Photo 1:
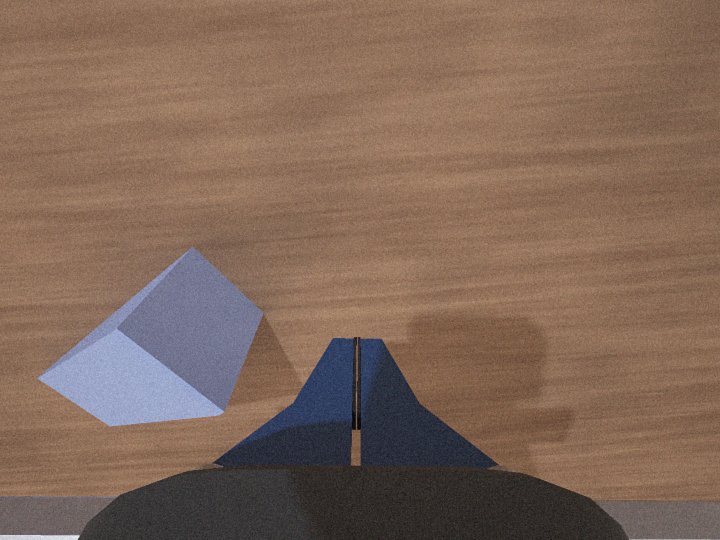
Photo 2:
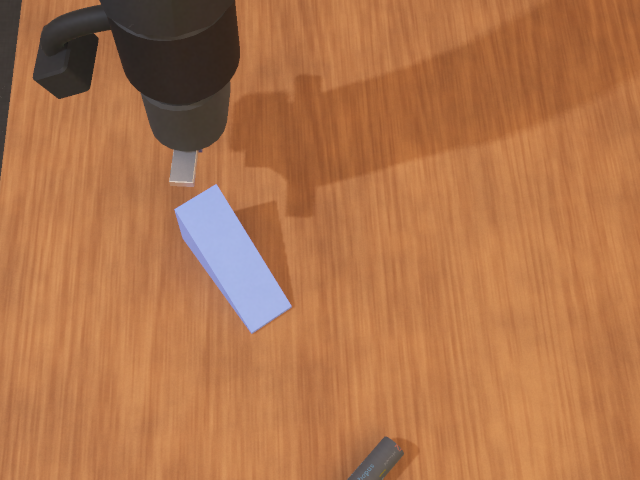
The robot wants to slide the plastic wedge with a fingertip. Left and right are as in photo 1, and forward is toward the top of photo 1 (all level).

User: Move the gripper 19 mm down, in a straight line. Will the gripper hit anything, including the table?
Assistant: No.

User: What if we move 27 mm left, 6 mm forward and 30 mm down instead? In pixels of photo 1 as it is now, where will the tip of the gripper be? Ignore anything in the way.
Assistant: (270, 268)

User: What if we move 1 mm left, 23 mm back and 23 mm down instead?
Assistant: (355, 357)
